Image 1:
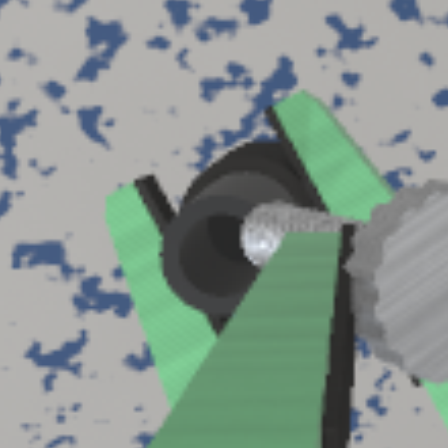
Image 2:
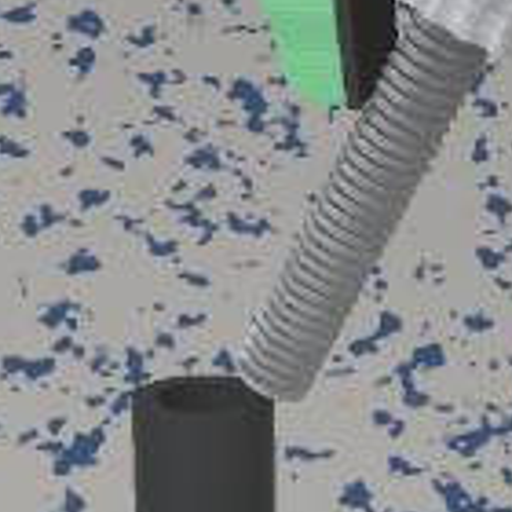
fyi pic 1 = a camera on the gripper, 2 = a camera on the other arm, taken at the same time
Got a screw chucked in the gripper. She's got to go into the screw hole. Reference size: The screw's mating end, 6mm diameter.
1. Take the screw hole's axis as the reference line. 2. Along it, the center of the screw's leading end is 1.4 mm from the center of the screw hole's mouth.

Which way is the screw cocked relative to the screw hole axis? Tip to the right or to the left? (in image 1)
left

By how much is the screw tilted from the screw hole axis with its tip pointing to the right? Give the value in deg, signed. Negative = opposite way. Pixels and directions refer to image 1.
-27

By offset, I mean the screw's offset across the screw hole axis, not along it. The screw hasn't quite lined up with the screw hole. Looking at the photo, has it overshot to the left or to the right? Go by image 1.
It has overshot to the right.

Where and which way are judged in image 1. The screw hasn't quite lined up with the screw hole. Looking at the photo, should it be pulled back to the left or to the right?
It should be pulled back to the left.
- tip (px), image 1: (271, 235)
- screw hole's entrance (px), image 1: (221, 255)
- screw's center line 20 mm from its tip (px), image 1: (371, 261)
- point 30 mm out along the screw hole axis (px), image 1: (174, 310)
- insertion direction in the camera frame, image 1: [-0.04, -0.09, 1.00]
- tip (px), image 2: (269, 379)
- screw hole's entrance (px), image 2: (203, 396)
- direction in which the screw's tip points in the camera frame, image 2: [-0.43, 0.73, 0.54]
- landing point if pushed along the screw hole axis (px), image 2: (269, 397)
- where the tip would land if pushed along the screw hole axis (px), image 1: (272, 233)
